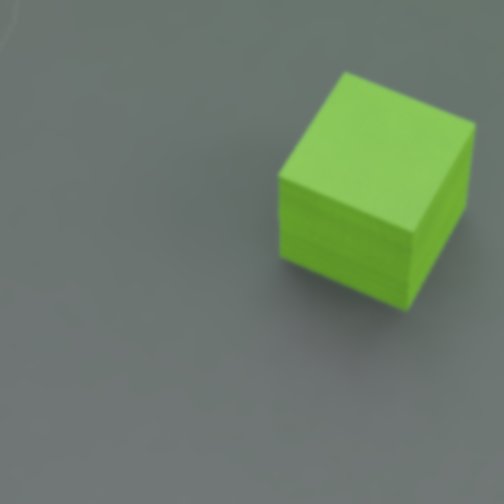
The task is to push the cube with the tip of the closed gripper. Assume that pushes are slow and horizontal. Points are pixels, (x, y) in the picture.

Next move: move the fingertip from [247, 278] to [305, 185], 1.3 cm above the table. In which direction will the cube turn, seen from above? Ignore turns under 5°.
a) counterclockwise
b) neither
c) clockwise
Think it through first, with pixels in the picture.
In the picture, it goes mostly up.
The center of mass is at [375, 191]. Projected to the push's height, it's at [375, 200].
The push's line passes left of the center of mass.
Pushing up, left of the center of mass, turns it clockwise.
Answer: c
